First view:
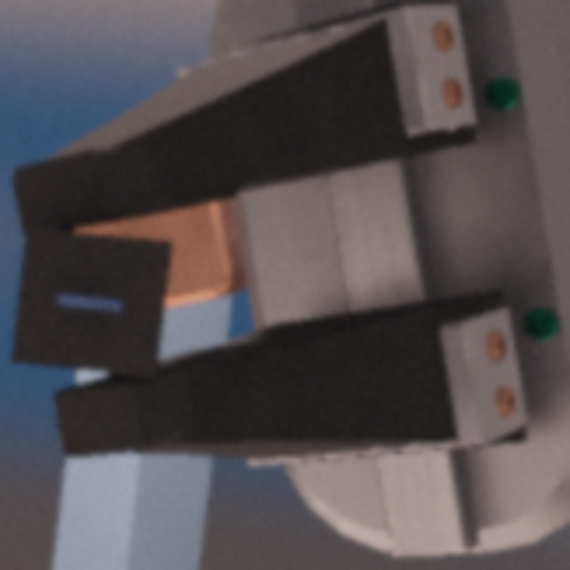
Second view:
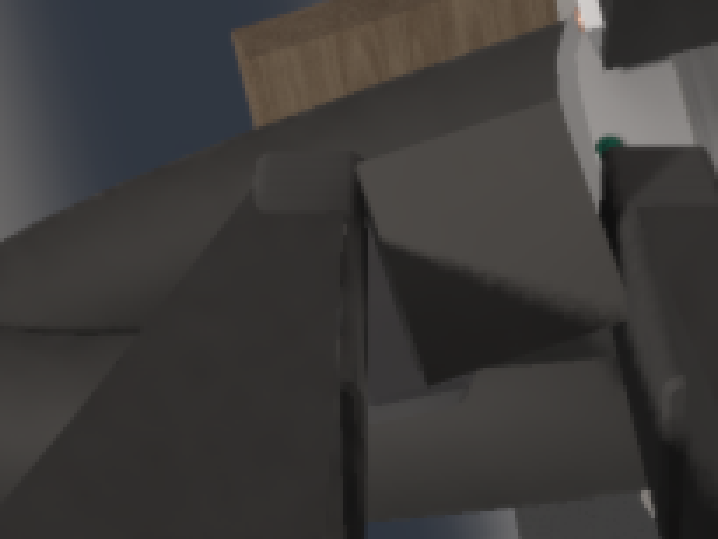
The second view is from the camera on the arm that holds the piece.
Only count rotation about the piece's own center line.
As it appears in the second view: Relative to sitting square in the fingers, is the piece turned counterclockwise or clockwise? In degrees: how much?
Counterclockwise, 17°

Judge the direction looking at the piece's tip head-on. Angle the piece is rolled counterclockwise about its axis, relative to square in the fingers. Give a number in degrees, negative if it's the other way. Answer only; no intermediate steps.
-17

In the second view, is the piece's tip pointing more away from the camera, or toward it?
Away
